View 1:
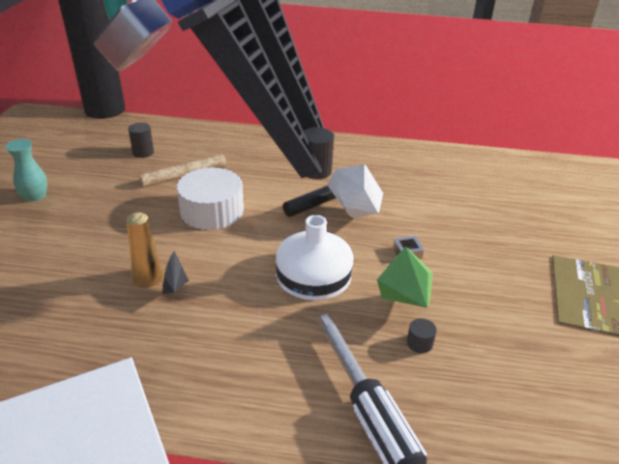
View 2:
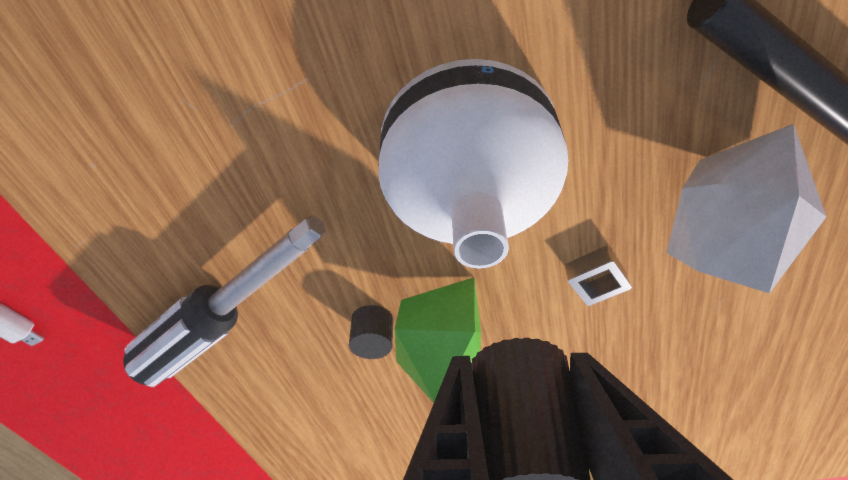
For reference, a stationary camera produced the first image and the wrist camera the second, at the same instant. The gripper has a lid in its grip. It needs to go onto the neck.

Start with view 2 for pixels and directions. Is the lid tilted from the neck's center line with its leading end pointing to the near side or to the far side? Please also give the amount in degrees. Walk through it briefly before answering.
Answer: If it were straight, the lid would be seen about 57° from end-on
It's seen about 57° from end-on
Its back end leans 57 - 57 = 0°
Final answer: 0°

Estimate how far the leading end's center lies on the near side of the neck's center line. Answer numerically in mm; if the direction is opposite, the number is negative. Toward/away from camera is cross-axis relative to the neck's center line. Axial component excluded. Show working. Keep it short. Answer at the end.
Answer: View 2: leading end at (518, 366), neck at (481, 250)
View 1: leading end at (316, 171), neck at (316, 221)
Let g be the gap along the axis, d the offset away from view 2's camera, and s the offset to the right in view 2
s ≈ 5.3 mm
In view 2 it looks 25.8 mm out along the axis: 0.71 g + 0.7 d - 0.02 s = 25.8
In view 1 it looks -1.2 mm across the axis (right is positive): 0.98 d + 0.17 s = -1.2
Solving: g = 38.6 mm, d = -2.1 mm
Final answer: 2.1

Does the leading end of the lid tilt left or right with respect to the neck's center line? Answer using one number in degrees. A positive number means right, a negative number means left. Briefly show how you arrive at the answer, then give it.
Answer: Leading end at (518, 366)
20 mm back along its center line: (529, 455)
If it were straight, that would be at (531, 454)
The difference has a component of 1.8 px left
At about 5.26 px/mm, that's 1.8 / 5.26 = 0.3 mm
Its back end leans asin(0.3 / 20) = 1° that way, so its leading end points right
Final answer: 1
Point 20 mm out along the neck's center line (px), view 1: (317, 198)
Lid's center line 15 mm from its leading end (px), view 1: (317, 152)
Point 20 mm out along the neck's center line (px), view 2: (487, 308)
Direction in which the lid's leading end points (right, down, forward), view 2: [0.00, -0.70, 0.71]
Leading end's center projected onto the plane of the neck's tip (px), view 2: (500, 242)
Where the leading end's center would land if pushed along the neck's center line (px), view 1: (314, 216)

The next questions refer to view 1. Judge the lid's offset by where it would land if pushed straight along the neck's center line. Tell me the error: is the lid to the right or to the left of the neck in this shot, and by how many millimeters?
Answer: To the left, 1.2 millimeters

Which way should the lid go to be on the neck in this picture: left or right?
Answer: right
